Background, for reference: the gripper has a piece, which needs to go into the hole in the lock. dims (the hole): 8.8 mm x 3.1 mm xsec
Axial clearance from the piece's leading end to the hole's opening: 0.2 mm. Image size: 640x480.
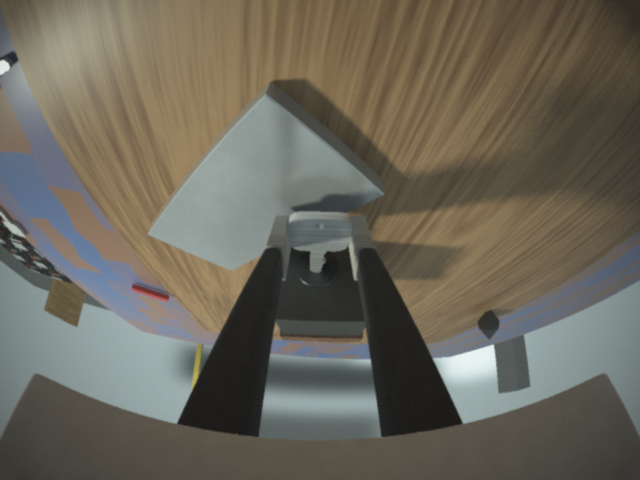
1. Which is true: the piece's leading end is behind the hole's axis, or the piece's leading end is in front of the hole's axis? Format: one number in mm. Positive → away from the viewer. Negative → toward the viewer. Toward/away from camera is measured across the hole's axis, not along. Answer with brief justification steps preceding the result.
Tip at (317, 270), hole at (317, 267)
Gap along the axis ≈ 0.2 mm
Pushed straight in, it lands at (317, 270)
Its miss has a component of 3.6 px toward the viewer
Scale that way ≈ 1.61 px/mm
Offset = 3.6 / 1.61 = 2.2 mm
=> -2.2

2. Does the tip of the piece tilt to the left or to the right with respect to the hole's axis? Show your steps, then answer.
Tip at (317, 270)
50 mm back along its center line: (321, 218)
If it were straight, that would be at (316, 218)
The difference has a component of 5.0 px to the right
At about 2.48 px/mm, that's 5.0 / 2.48 = 2.0 mm
Its rear end leans asin(2.0 / 50) = 2° that way, so its tip points to the left
=> left

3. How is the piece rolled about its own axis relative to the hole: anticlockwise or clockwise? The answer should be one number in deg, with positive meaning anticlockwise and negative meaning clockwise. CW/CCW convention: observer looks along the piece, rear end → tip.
+2

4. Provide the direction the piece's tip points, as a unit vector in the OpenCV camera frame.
[-0.04, 0.51, 0.86]

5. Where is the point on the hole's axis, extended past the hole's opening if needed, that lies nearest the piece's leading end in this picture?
(317, 267)
